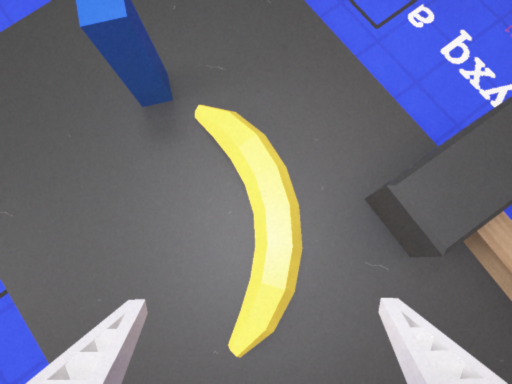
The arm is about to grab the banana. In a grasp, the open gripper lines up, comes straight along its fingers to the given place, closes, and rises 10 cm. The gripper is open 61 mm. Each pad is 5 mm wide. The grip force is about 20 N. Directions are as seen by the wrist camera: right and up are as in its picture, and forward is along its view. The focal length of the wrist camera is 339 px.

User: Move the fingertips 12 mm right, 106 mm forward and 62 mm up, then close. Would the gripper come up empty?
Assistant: Yes

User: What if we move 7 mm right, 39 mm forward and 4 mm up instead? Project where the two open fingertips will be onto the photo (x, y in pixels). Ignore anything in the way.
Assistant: (199, 260) and (361, 258)

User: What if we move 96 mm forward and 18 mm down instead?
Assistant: (203, 280) and (315, 279)
